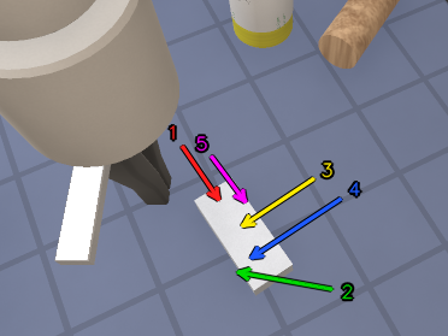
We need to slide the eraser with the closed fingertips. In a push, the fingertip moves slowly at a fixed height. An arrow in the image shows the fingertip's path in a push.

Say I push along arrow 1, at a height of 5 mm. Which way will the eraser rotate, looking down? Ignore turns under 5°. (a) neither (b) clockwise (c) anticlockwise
a
